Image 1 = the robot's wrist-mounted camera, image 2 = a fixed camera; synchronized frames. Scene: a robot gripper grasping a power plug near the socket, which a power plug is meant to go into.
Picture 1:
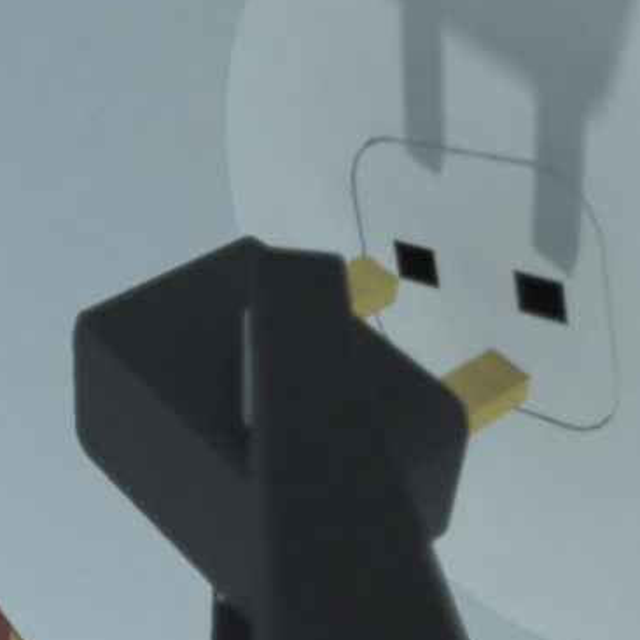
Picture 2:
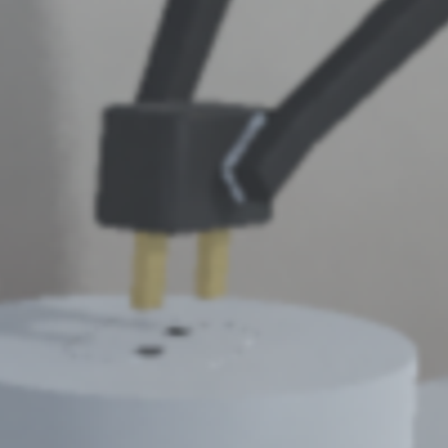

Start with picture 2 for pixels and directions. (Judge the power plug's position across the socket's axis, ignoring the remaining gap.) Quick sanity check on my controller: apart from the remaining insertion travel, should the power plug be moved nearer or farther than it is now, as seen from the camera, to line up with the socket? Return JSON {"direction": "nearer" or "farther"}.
{"direction": "nearer"}
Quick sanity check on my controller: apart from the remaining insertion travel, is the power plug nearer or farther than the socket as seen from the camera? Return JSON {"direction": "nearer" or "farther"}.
{"direction": "farther"}
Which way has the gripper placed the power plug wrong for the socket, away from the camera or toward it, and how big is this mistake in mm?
Away from the camera, 1.3 mm.
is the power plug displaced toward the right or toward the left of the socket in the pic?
toward the right
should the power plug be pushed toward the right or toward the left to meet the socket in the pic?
toward the left
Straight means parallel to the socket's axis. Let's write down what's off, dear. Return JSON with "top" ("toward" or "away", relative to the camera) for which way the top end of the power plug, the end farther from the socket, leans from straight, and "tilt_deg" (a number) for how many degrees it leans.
{"top": "away", "tilt_deg": 2}
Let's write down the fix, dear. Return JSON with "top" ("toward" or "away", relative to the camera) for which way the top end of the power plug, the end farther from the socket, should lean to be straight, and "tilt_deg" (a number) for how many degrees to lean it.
{"top": "toward", "tilt_deg": 2}
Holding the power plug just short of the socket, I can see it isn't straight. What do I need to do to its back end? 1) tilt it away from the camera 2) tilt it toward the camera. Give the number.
2
